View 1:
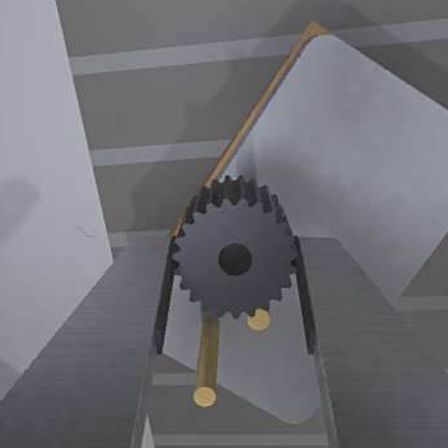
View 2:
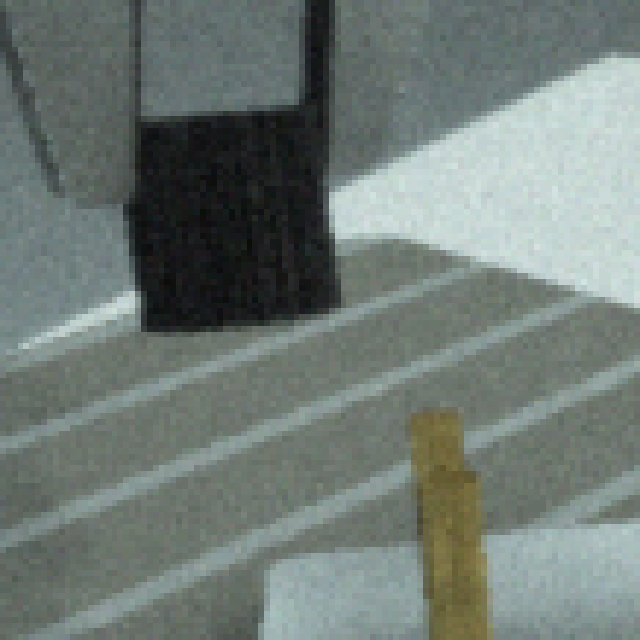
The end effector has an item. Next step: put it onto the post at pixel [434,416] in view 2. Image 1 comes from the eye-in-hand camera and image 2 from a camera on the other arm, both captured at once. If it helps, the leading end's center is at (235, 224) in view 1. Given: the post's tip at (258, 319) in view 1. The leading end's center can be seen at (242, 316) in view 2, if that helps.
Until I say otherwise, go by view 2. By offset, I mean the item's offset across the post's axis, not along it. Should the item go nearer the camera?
Yes
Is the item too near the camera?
No
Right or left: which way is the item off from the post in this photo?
It's off to the left.
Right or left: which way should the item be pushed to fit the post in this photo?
It should be pushed to the right.
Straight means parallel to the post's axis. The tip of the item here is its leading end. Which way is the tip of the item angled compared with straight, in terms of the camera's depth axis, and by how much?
Toward the camera, 2.9°
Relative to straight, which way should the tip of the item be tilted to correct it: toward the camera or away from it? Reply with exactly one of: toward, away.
away
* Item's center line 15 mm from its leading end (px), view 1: (235, 246)
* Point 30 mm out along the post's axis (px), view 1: (265, 403)
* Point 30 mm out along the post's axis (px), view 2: (407, 115)
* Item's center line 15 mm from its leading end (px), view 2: (223, 178)
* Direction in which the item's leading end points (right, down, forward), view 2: [0.10, 0.97, 0.22]
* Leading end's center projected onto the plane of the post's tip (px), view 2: (251, 391)
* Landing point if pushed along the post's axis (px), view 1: (235, 212)
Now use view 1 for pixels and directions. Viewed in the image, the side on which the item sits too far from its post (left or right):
Left
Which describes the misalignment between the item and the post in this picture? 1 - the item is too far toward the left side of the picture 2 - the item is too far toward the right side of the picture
1
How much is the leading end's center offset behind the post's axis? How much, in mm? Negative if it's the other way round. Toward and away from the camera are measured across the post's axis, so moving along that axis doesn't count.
-26.8
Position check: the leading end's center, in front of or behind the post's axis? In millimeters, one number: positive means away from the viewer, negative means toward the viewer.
-26.8
